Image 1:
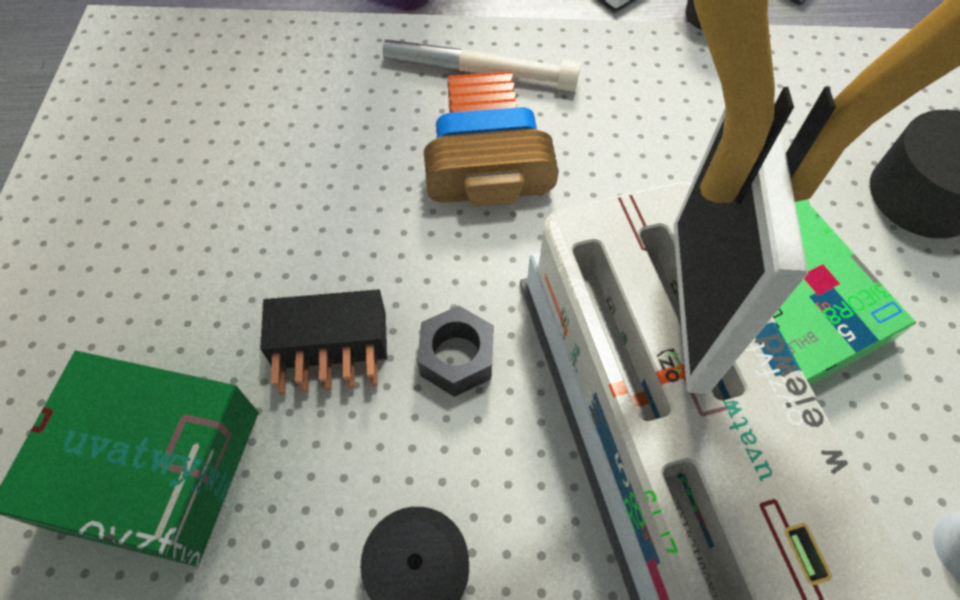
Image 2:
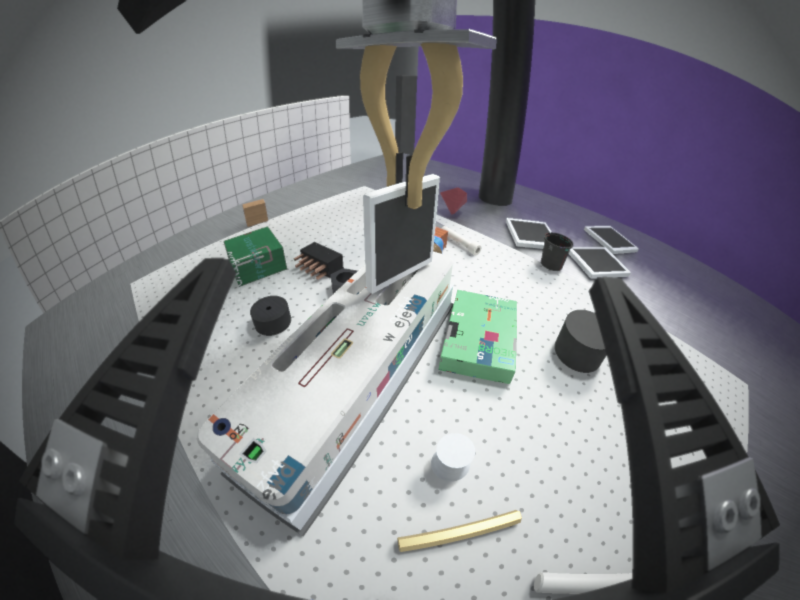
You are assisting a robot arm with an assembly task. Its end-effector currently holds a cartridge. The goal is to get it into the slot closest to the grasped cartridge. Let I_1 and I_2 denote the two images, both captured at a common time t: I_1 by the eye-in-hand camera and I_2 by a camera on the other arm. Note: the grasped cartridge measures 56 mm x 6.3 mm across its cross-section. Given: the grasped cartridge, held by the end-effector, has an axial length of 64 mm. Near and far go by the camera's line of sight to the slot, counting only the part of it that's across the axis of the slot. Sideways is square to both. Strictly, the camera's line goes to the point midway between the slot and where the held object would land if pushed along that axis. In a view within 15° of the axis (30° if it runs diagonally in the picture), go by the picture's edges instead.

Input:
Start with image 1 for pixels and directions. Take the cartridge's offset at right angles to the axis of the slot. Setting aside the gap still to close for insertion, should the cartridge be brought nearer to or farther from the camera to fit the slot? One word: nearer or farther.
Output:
farther
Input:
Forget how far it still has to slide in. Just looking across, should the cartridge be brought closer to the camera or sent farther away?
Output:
farther away
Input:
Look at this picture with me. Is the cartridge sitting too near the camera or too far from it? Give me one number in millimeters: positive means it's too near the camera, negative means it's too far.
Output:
+1 mm
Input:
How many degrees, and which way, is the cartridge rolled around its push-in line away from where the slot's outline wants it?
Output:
19° clockwise.
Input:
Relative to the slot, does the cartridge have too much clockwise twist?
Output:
Yes.
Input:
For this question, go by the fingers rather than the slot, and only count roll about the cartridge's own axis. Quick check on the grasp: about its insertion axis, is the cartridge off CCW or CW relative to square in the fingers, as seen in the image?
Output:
CW
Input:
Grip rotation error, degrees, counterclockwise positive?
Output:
-4°
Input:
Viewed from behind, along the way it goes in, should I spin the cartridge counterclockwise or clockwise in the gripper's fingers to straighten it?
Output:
counterclockwise
